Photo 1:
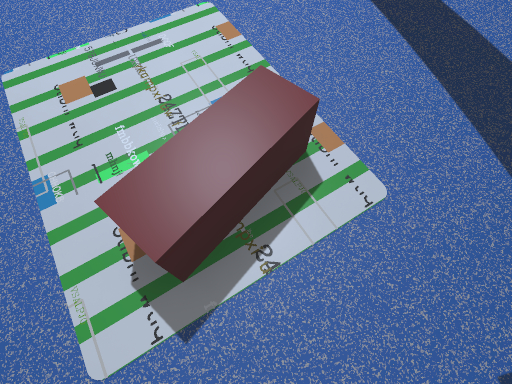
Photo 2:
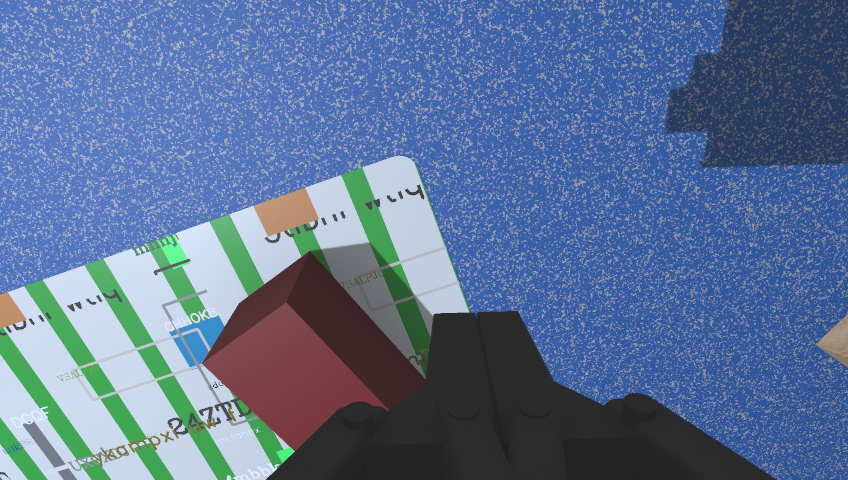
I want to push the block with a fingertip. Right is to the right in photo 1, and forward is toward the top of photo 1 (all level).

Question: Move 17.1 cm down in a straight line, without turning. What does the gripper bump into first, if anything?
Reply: The table
